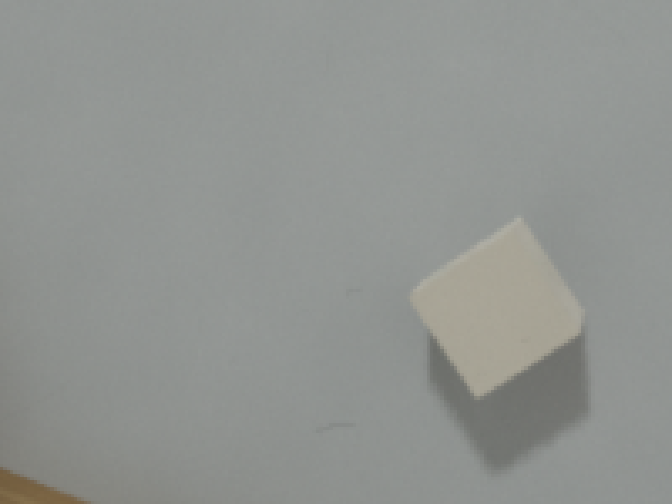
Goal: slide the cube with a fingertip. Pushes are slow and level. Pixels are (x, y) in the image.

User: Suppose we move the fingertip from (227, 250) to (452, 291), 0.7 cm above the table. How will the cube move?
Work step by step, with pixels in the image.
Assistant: In the image, it goes mostly right.
The center of mass is at (499, 305). Projected to the push's height, it's at (501, 301).
The push's line passes through the center of mass.
Pushing right, through the center of mass, slides it with almost no turn.
Answer: It slides along with almost no turn.
